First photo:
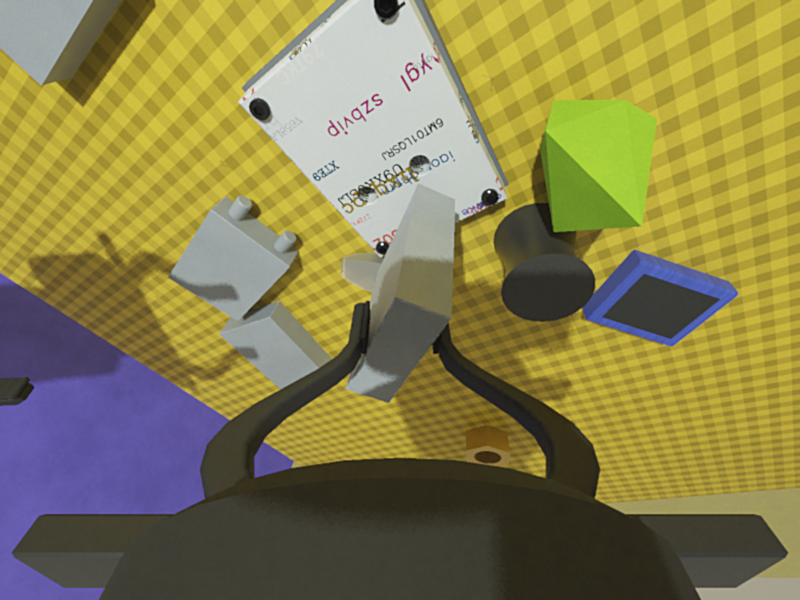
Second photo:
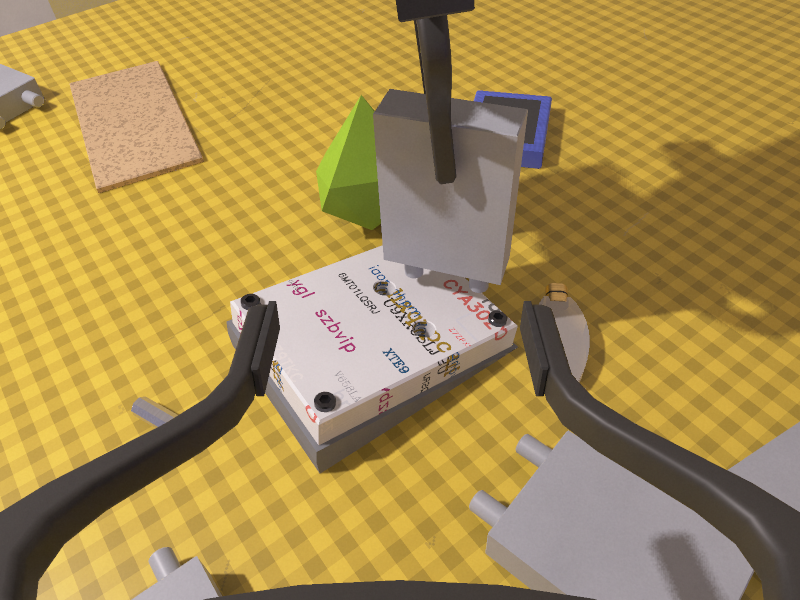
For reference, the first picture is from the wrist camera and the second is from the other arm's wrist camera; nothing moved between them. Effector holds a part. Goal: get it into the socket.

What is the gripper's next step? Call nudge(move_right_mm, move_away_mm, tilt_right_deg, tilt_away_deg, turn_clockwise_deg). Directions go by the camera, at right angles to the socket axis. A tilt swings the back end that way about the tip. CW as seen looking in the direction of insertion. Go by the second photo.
nudge(-13.9, -12.3, 6, 6, 36)
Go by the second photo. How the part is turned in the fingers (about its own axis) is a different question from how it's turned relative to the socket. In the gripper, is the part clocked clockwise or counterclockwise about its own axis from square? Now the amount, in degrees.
21.4° clockwise
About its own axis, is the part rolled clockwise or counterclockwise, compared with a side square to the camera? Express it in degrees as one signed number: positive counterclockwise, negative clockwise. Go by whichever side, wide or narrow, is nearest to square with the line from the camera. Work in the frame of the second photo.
-15.2
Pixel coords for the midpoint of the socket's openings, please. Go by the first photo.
(392, 181)
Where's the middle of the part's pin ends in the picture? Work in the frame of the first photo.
(416, 223)
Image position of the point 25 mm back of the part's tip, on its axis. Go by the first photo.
(409, 258)
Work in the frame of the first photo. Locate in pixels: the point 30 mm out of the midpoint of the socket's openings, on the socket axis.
(387, 229)
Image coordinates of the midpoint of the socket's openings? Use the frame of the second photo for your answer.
(403, 307)
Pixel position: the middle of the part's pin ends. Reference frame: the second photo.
(445, 279)
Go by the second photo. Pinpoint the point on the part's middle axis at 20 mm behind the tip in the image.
(446, 240)
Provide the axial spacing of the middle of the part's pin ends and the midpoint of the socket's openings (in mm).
6
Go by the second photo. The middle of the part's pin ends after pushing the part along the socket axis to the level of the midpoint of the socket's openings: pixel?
(443, 291)
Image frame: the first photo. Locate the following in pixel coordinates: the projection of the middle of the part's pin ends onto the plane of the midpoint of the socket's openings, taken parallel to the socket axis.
(416, 215)
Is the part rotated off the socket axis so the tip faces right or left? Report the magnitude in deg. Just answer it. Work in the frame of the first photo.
4.8° right
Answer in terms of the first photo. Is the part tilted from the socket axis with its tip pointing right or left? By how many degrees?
4.8° right
